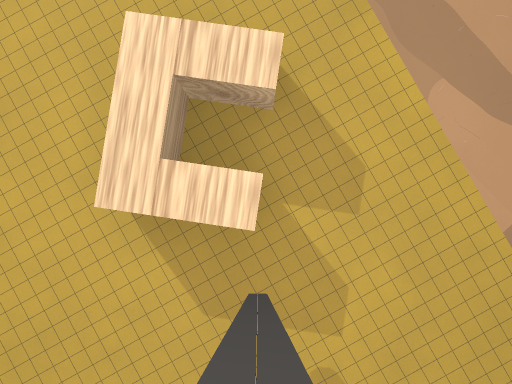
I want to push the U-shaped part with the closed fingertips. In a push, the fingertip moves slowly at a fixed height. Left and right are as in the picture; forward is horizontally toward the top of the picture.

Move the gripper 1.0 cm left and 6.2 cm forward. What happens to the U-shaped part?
It slides, and turns counterclockwise by about 15° (seen from above).

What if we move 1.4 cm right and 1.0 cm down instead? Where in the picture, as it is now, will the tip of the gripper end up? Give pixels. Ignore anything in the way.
(286, 294)

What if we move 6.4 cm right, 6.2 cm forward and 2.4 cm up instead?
(424, 157)

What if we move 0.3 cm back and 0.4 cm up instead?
(257, 311)

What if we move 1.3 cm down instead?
(257, 293)

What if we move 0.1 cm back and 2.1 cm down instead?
(258, 290)

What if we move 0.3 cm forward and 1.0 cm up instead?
(257, 300)
